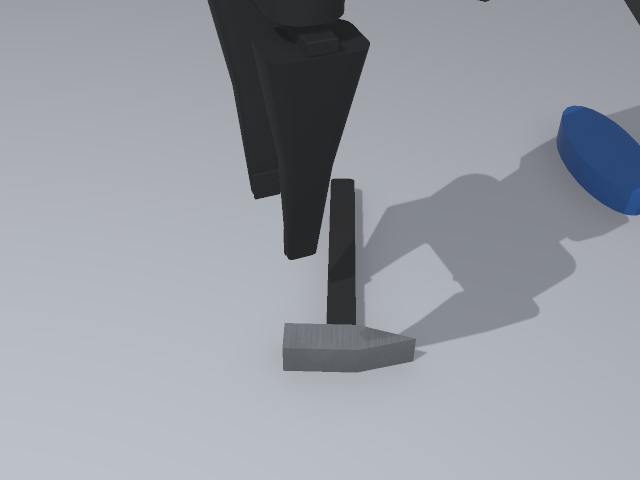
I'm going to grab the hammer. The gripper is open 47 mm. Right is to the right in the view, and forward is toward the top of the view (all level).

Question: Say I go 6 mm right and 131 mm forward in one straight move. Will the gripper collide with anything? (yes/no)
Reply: no
